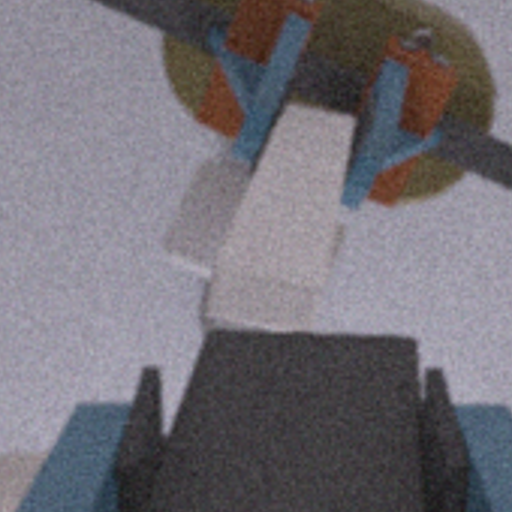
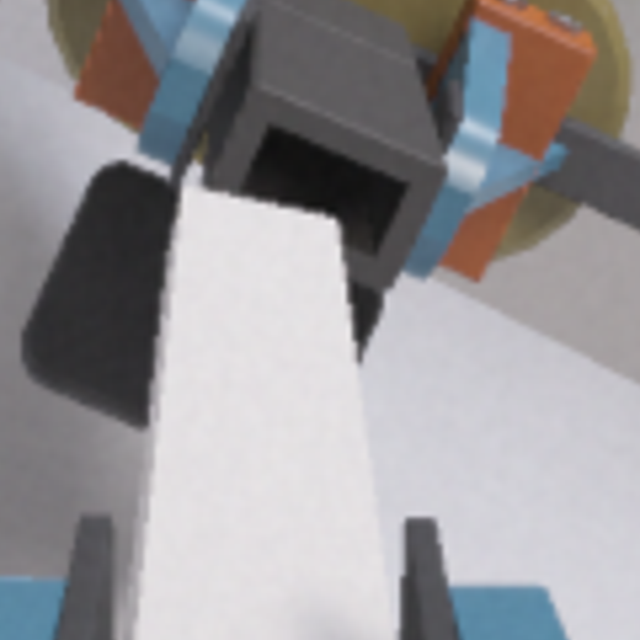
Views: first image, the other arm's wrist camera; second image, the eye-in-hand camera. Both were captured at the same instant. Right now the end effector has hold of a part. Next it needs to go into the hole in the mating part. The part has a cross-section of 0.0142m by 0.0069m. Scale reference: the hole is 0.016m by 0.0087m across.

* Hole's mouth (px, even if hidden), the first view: (310, 395)
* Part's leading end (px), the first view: (263, 303)
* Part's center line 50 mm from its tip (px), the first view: (297, 191)
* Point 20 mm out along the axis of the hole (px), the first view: (320, 322)
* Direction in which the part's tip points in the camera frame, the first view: [-0.10, 0.45, -0.89]
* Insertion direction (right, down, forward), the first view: [-0.09, 0.45, -0.89]
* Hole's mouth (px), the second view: (322, 191)
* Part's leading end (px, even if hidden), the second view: (251, 236)
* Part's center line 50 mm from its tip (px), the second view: (253, 459)
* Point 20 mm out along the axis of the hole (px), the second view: (327, 250)
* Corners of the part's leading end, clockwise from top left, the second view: (189, 192), (327, 222), (312, 279), (176, 250)
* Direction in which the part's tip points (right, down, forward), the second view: [0.00, -0.44, 0.90]
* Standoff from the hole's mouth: 25 mm
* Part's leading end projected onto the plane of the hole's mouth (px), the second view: (253, 165)
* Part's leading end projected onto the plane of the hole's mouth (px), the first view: (239, 389)

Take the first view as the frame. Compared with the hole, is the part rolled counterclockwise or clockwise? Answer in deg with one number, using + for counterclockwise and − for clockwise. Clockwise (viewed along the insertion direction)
+11

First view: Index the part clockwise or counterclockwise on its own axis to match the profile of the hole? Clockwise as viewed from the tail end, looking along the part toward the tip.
Clockwise

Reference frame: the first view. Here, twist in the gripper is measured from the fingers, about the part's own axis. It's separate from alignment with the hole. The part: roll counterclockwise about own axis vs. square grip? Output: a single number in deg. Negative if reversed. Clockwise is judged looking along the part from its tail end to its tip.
-12

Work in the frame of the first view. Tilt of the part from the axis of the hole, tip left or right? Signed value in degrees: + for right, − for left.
-1

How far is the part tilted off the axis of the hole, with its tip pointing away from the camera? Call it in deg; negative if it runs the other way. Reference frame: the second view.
0
